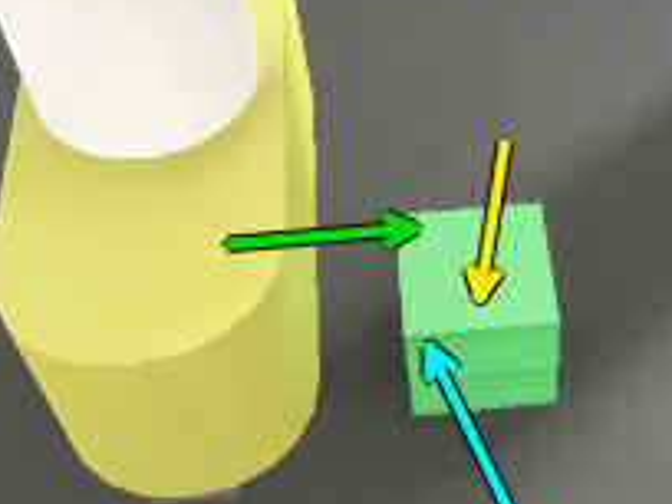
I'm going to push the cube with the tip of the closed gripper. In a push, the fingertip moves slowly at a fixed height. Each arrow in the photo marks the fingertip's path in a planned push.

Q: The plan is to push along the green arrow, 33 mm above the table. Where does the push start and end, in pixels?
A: From (229, 244) to (414, 228)

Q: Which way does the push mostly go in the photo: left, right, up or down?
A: right

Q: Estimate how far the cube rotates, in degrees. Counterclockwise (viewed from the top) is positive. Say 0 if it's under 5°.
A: -12
